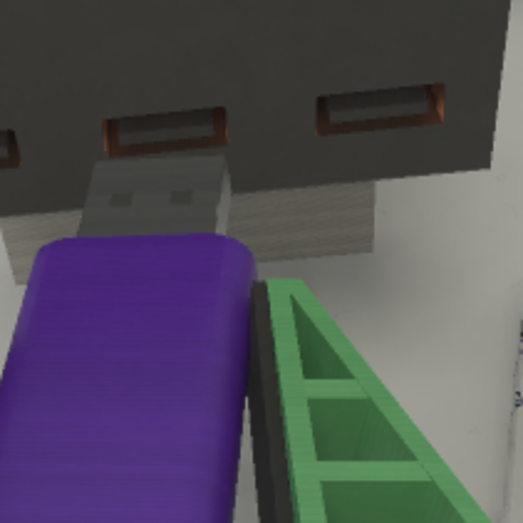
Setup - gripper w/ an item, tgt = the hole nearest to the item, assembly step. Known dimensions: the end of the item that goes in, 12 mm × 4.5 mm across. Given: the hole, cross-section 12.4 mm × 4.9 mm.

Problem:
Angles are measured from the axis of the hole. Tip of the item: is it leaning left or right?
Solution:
Right.

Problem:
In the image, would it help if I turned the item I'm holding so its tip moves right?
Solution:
No

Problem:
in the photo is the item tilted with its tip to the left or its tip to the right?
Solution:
right

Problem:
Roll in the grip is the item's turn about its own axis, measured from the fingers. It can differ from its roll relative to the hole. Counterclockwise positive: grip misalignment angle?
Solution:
+11°

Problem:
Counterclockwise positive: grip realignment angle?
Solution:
-11°

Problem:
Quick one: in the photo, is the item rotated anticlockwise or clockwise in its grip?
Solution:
It's rotated anticlockwise in its grip.

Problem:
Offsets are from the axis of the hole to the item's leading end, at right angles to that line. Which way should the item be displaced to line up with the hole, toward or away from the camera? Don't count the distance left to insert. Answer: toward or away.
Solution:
away

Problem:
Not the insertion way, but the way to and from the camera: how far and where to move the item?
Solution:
3.9 mm farther from the camera

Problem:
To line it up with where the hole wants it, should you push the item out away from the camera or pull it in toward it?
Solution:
Push out

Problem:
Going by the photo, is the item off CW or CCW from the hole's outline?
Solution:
It's off 3° CCW.

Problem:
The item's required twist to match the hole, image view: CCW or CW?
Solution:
CW
